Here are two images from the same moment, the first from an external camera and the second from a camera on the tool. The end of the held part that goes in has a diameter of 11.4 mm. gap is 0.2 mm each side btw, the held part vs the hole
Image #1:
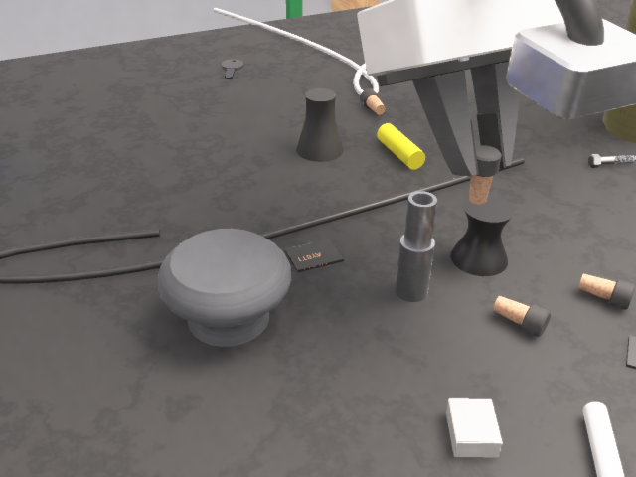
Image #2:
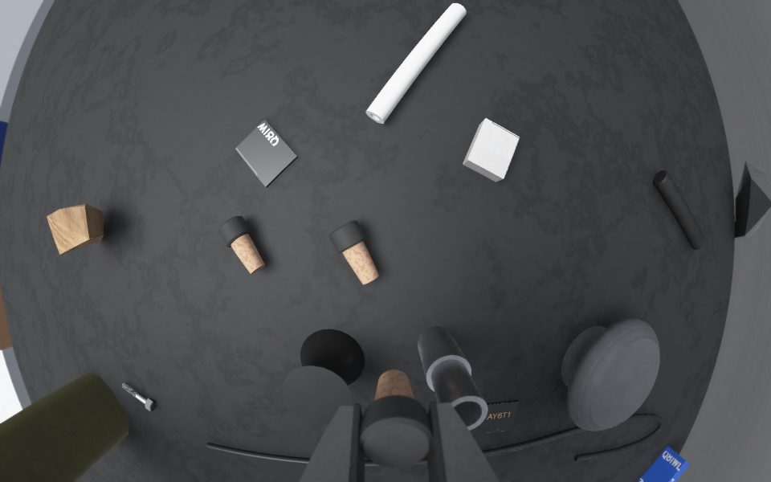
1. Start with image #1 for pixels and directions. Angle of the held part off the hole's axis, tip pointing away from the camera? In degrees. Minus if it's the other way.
0
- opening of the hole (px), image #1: (422, 198)
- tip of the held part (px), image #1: (477, 199)
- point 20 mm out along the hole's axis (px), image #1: (426, 167)
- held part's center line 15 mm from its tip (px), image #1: (481, 176)
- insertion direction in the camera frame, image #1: [-0.01, 0.80, 0.59]
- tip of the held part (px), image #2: (393, 382)
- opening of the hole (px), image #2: (465, 414)
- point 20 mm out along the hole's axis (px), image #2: (481, 452)
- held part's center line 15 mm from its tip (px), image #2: (394, 410)
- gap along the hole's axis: 2.8 mm
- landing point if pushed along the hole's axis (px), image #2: (393, 378)
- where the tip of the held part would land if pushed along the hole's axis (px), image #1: (476, 203)
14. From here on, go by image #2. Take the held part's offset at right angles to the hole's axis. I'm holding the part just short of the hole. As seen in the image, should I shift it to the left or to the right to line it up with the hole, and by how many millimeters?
To the right, 19.7 mm
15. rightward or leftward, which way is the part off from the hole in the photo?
leftward
